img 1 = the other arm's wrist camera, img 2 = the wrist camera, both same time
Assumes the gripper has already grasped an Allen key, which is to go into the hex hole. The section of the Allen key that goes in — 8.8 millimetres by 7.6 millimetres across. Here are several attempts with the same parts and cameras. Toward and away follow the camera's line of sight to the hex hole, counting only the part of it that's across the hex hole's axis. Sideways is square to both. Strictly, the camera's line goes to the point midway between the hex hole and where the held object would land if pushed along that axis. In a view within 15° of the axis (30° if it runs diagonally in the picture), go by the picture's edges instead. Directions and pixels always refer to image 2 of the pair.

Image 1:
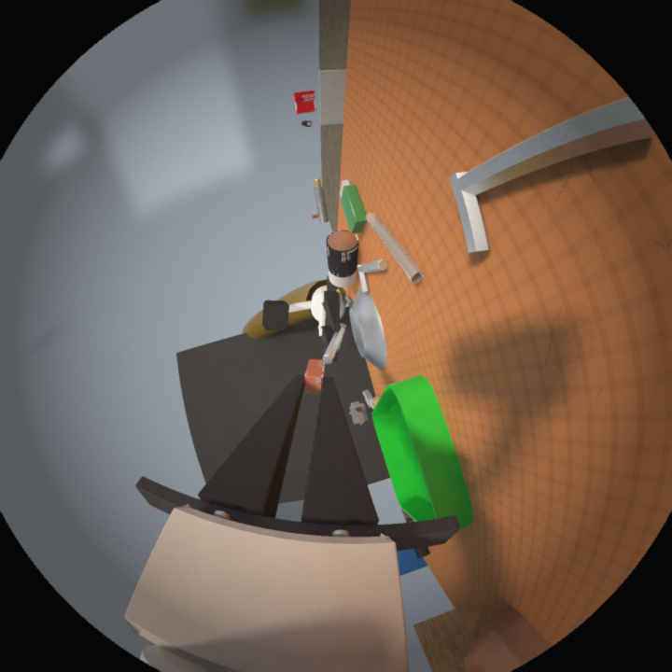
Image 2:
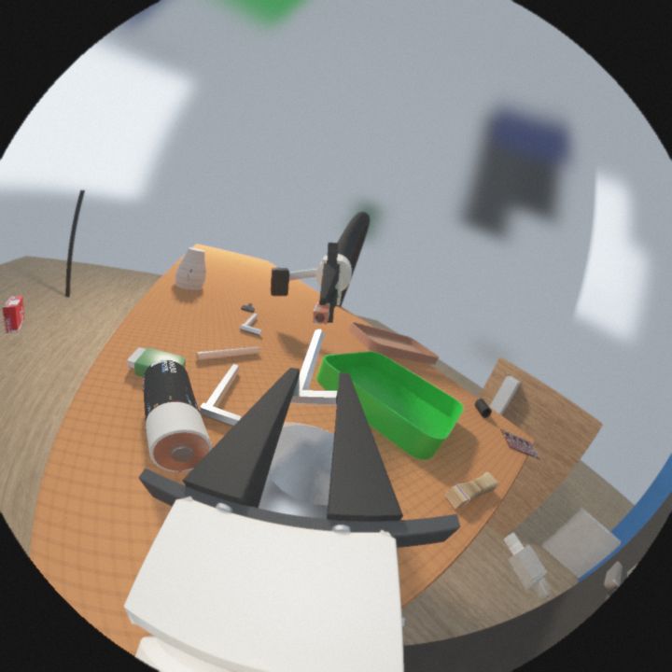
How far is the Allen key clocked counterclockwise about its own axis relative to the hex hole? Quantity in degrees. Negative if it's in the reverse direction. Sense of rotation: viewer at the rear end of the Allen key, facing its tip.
11
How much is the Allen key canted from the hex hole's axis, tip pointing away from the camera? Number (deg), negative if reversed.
-9

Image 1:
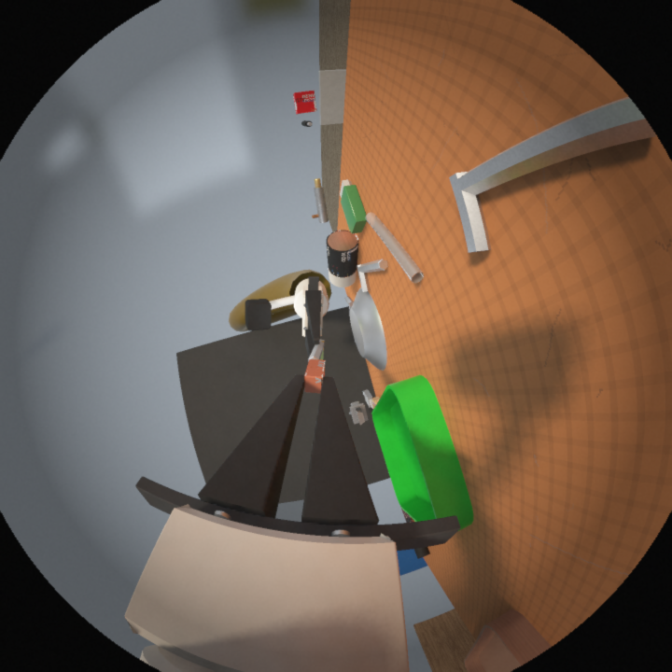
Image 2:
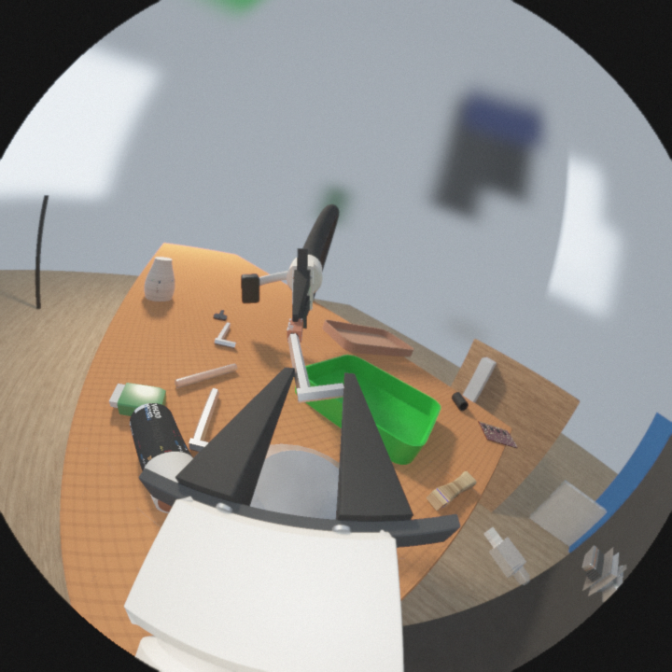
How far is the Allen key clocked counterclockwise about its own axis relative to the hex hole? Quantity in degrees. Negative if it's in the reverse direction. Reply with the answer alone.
0

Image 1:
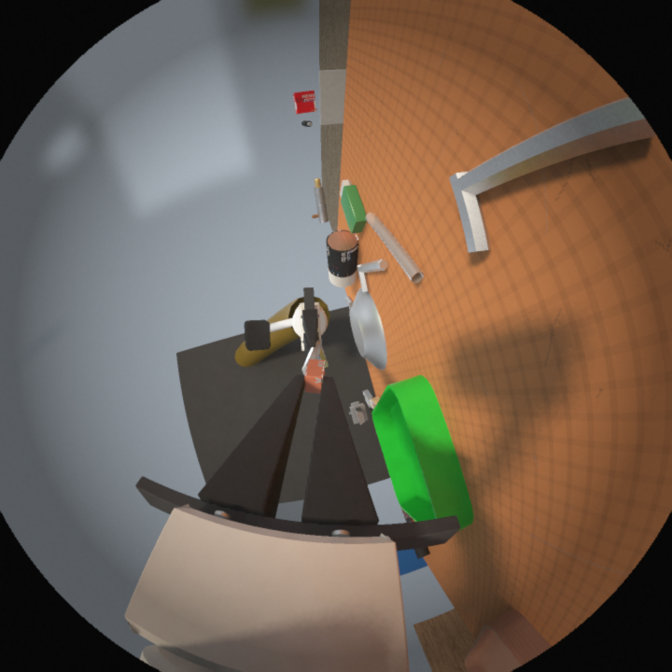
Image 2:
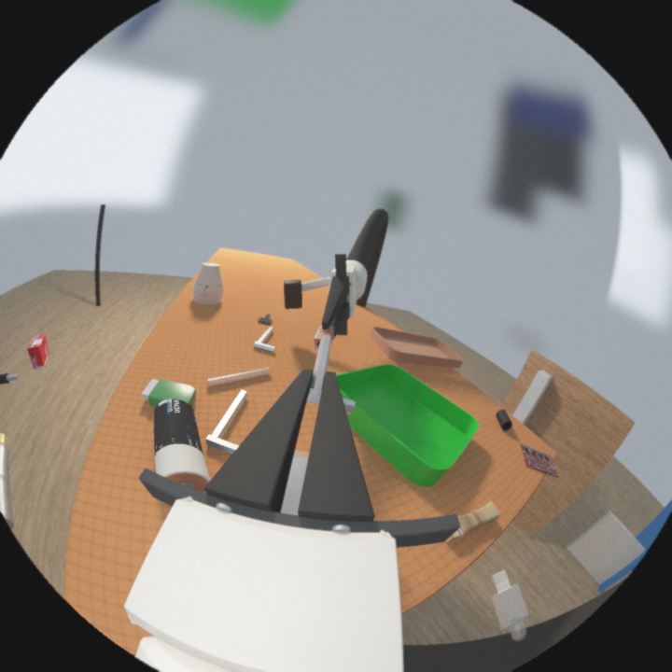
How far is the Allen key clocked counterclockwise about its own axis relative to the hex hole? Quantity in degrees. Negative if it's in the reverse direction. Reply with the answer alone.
-22
